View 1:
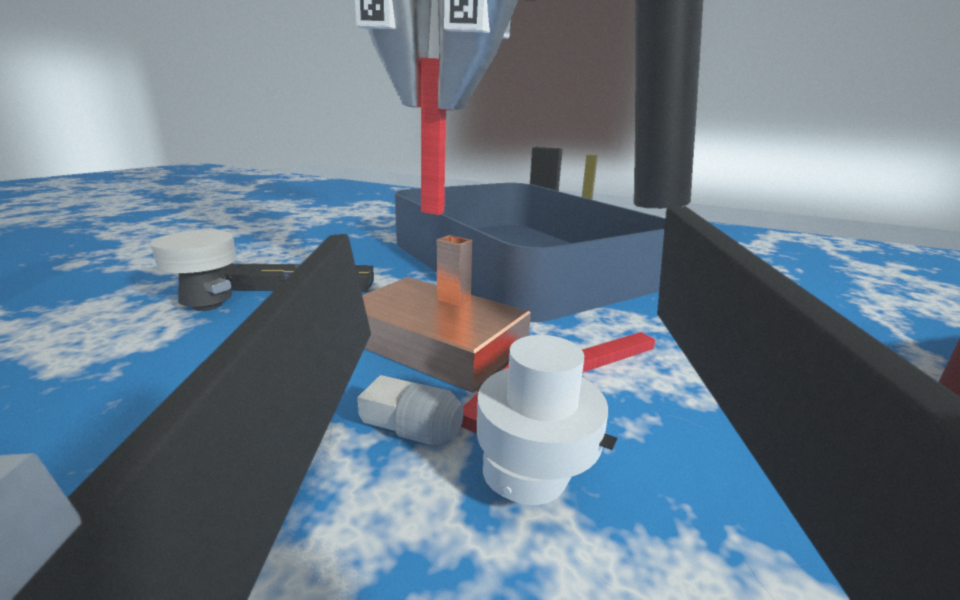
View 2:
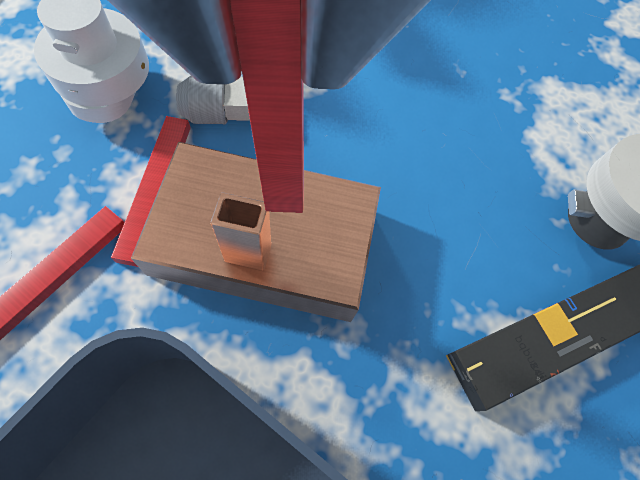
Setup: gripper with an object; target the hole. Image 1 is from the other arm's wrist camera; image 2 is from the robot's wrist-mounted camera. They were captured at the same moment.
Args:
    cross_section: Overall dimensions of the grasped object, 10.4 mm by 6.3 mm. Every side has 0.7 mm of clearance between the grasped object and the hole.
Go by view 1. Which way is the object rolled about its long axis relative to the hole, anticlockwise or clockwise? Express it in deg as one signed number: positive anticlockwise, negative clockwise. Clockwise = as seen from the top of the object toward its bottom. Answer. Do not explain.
10.2
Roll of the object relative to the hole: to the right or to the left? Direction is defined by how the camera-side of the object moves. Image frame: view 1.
right
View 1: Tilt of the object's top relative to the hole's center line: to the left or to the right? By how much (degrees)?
right, 1.3°
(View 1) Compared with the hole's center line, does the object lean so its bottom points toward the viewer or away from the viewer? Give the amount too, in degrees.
away, 3.3°
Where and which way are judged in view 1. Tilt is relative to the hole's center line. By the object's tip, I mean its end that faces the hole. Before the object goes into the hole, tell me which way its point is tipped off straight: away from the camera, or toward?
Away
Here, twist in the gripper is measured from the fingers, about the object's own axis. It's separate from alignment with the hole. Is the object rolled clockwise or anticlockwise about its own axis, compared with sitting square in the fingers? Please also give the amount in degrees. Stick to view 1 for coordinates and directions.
0.0°
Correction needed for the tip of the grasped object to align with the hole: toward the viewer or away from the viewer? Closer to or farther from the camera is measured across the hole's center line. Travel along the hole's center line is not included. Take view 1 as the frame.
toward
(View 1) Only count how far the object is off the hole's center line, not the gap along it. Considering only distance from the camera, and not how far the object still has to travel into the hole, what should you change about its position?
Move it closer to the camera
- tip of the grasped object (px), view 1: [432, 211]
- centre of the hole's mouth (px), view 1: [454, 239]
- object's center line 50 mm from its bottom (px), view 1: [433, 108]
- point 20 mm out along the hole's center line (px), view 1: [454, 200]
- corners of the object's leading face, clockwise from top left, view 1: [420, 211], [426, 209], [444, 212], [438, 214]
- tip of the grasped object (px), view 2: [284, 202]
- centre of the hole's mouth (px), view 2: [239, 212]
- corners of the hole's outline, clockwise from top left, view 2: [224, 197], [262, 205], [255, 228], [217, 219]
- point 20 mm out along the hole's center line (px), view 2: [233, 179]
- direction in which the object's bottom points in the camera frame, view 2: [-0.03, 0.42, 0.91]
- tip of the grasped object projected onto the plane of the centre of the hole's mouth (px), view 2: [284, 221]
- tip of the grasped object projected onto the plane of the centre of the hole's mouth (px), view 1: [432, 235]
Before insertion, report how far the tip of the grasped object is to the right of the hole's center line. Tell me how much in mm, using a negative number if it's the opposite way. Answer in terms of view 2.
13
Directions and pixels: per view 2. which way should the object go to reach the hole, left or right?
left
